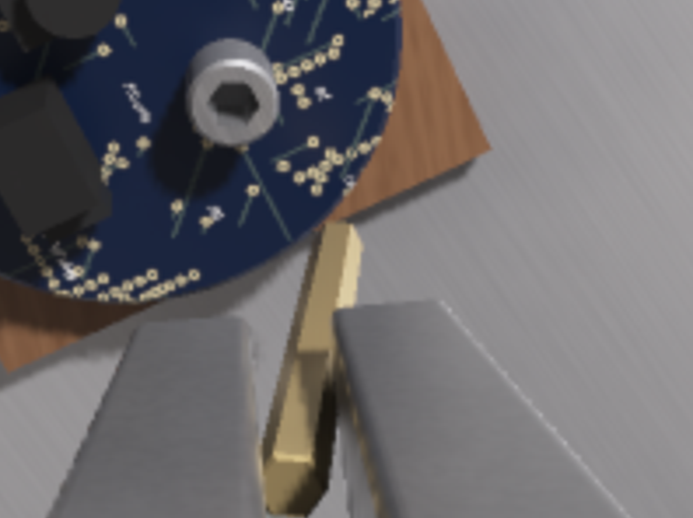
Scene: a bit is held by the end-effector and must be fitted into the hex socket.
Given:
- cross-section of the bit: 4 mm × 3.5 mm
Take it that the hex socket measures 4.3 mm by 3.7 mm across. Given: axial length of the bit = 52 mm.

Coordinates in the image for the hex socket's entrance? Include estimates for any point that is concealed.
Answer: (233, 104)
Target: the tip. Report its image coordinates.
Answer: (337, 242)
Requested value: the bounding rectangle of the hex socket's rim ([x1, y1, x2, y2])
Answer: [207, 82, 258, 127]
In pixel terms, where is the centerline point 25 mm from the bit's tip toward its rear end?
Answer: (319, 335)
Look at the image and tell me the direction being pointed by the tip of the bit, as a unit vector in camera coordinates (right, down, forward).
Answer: [0.14, -0.18, 0.97]
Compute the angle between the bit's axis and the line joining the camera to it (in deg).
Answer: 14.7°
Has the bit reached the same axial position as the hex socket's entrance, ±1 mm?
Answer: Yes
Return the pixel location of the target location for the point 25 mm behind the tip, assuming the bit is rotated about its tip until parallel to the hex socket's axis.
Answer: (377, 392)
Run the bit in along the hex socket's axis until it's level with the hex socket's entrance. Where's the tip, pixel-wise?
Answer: (336, 240)
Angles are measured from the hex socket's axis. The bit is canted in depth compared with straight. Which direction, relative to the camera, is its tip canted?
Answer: Away from the camera
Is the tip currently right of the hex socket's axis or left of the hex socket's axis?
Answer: Right
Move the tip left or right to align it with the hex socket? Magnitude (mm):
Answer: Left, 5.9 mm
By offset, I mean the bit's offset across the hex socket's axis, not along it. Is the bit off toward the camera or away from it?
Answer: away
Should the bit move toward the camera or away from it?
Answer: toward
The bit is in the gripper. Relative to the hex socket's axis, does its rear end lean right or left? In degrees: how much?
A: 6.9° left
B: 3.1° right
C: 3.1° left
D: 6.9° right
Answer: A
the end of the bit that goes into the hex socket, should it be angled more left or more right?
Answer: left
